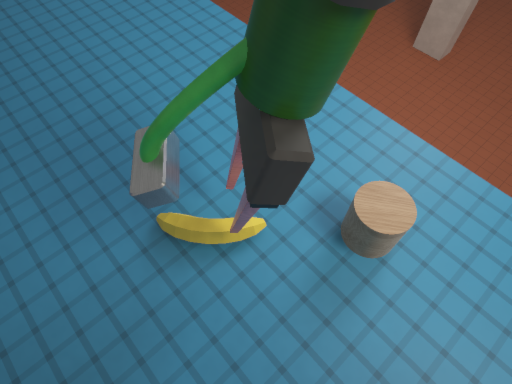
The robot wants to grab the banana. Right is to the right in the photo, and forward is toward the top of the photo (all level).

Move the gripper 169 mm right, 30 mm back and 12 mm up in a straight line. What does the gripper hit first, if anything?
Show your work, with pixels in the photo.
Path of the gripper's tip: (231, 209) to (409, 230)
Height above the table: 38 mm to 50 mm
After 120 mm, a finger hits the cylinder at (356, 194).
Answer: The cylinder
